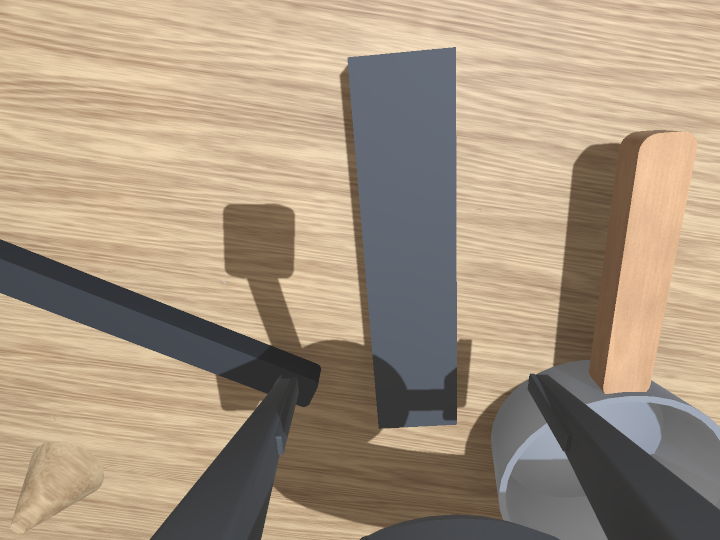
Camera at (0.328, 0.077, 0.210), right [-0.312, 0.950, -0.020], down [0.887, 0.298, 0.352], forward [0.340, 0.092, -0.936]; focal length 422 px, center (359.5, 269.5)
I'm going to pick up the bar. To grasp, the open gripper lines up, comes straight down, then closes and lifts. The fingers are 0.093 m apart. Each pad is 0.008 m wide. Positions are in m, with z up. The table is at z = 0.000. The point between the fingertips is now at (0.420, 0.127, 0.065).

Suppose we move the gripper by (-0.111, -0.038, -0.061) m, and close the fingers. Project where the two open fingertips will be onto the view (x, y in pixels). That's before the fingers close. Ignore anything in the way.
(303, 81) and (513, 74)

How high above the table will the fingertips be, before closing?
0.004 m

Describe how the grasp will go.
It's held firmly, and lifts cleanly.

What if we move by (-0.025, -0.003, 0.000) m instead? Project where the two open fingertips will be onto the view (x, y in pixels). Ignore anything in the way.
(308, 331) and (550, 327)

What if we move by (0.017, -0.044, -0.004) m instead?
(189, 382) and (410, 379)

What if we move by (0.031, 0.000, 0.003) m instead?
(278, 446) and (497, 444)

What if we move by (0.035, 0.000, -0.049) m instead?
(295, 381) and (466, 378)
